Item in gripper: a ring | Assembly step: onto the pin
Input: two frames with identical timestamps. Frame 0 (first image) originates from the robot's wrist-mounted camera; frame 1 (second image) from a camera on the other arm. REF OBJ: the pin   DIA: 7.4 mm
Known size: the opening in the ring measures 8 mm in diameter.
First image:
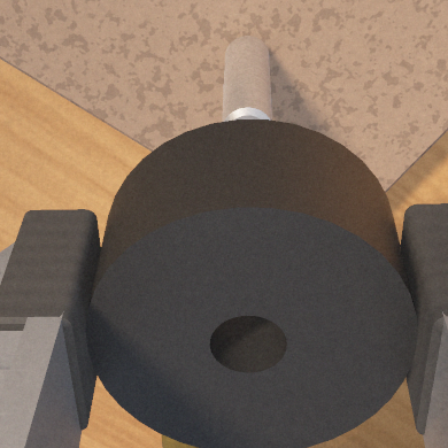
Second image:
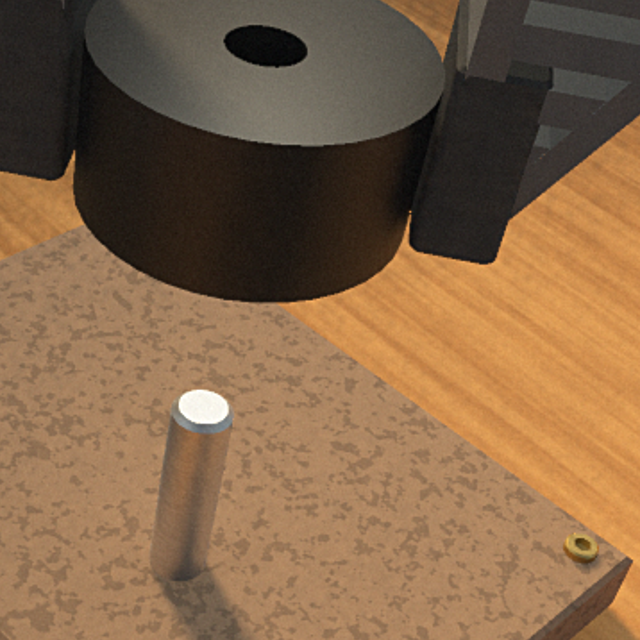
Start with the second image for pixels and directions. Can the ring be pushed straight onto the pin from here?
Yes. It's lined up and straight, so slide it straight on.
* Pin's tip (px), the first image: x=247, y=133
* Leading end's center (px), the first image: x=247, y=246
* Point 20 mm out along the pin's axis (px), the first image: x=247, y=208
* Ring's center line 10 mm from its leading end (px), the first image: x=248, y=299
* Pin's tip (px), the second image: x=203, y=406
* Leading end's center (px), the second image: x=239, y=200
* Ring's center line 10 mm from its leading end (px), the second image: x=253, y=115
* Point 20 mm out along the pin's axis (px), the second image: x=227, y=269
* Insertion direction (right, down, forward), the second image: [-0.11, 0.74, 0.67]
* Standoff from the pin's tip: 28.7 mm
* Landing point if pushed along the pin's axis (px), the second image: x=203, y=405
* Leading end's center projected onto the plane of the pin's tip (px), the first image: x=247, y=131
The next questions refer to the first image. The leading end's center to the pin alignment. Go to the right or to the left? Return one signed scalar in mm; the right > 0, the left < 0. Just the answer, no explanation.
0.0
